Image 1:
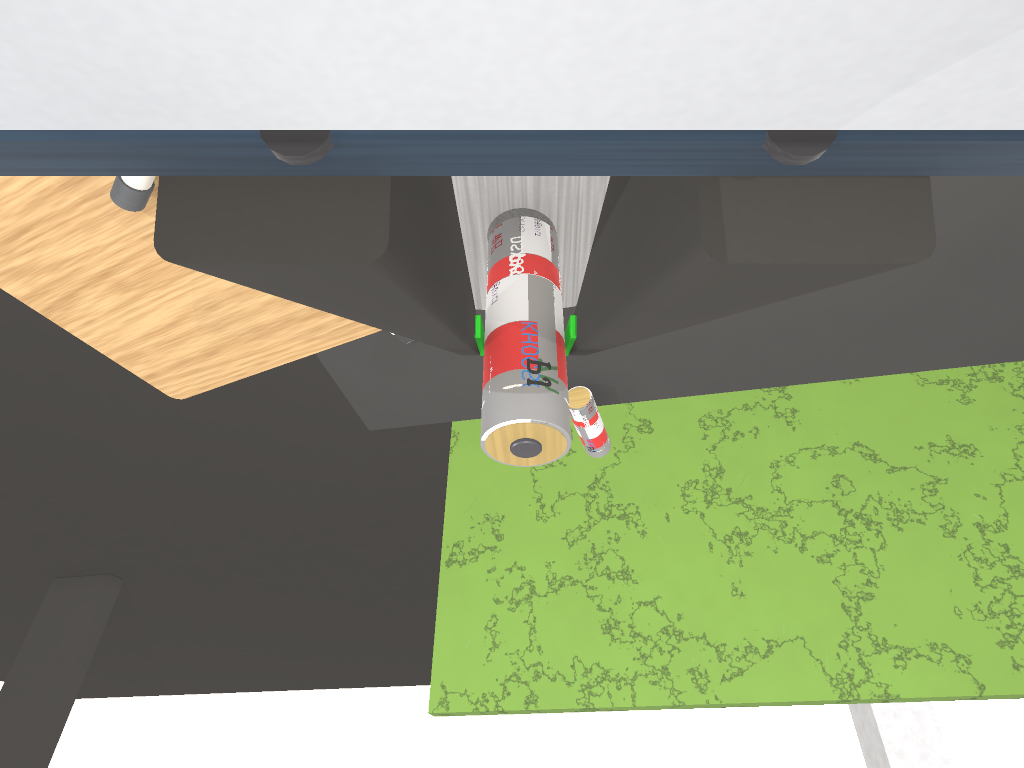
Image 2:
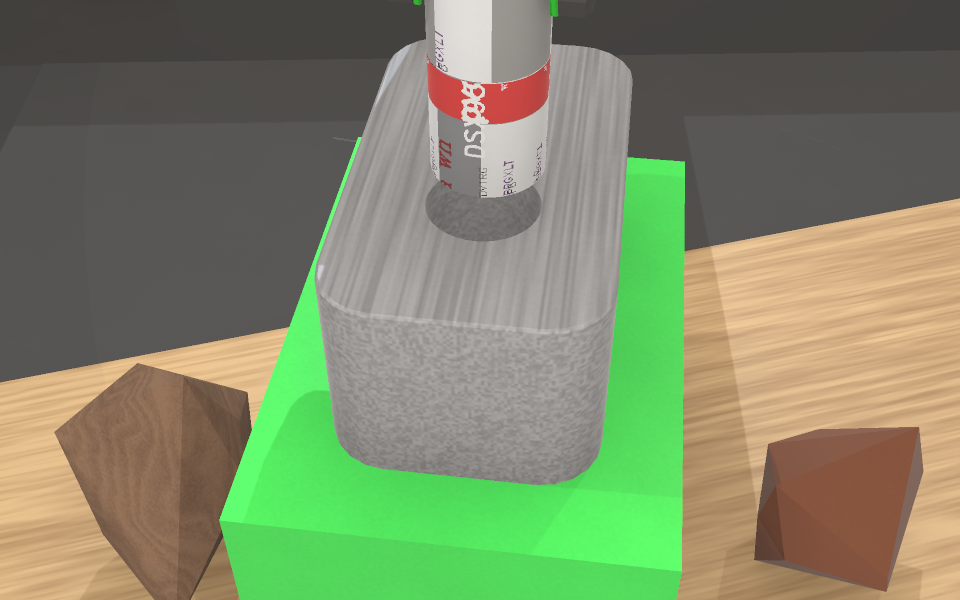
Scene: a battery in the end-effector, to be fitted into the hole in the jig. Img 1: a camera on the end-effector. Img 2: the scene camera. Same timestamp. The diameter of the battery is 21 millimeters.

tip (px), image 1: [523, 244]
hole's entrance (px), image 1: [521, 237]
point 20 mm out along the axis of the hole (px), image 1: [522, 281]
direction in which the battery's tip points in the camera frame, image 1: [0.00, -0.80, 0.60]
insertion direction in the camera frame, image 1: [0.00, -0.79, 0.61]
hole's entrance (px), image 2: [483, 203]
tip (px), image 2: [488, 163]
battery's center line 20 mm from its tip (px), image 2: [488, 69]
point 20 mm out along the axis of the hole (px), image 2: [483, 113]
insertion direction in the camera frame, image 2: [0.00, 0.73, 0.68]
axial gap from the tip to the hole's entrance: 7.1 mm
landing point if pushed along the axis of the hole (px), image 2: [488, 194]
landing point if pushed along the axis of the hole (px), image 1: [523, 229]

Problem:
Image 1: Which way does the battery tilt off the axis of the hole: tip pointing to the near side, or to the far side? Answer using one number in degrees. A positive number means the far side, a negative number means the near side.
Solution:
-1

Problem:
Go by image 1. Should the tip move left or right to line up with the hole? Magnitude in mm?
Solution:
0.4 mm left

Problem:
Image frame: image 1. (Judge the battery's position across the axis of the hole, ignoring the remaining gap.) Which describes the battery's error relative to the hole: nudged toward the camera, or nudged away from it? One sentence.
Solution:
It's nudged toward the camera.

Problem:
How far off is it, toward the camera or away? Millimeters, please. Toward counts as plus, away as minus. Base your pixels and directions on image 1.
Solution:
+3.0 mm

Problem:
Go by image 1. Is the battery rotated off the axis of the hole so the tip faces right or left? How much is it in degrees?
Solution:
0°

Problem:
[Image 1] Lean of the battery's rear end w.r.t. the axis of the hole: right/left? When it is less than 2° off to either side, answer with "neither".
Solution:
neither
